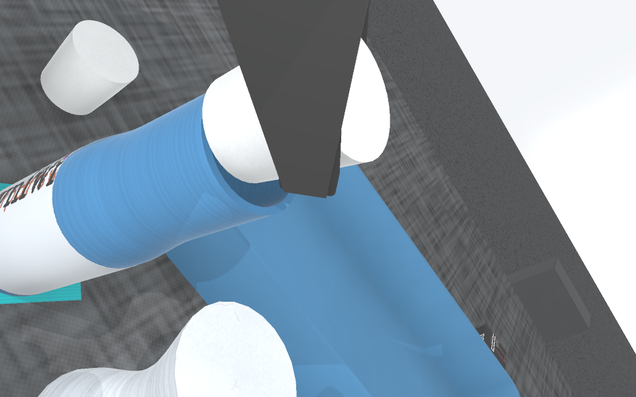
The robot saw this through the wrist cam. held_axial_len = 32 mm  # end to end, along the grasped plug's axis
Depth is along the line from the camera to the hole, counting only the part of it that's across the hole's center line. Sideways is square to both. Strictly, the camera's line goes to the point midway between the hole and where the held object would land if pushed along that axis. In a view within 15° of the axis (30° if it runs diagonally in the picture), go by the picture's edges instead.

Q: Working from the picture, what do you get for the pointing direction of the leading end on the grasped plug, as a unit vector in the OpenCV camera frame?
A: [-0.79, 0.19, 0.58]
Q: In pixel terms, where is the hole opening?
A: (254, 148)
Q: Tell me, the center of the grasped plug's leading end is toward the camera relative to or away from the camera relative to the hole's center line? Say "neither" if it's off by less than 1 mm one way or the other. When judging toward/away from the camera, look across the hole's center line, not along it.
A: Toward
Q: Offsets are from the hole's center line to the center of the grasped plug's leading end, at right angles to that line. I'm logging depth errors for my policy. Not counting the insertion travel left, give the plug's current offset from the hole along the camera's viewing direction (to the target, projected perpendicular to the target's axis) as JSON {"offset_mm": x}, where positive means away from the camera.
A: {"offset_mm": -2}
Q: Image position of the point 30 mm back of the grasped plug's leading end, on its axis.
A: (345, 92)
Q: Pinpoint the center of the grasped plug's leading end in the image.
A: (245, 128)
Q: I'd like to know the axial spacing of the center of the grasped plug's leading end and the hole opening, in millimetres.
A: 1 mm
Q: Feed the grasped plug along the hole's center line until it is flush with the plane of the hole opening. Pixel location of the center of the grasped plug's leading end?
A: (242, 129)
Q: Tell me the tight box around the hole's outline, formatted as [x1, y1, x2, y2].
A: [208, 90, 294, 206]
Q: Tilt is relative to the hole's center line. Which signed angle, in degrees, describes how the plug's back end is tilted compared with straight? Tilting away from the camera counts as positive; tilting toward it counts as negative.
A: -1.5°
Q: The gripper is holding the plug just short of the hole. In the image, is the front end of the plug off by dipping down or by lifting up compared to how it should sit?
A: up
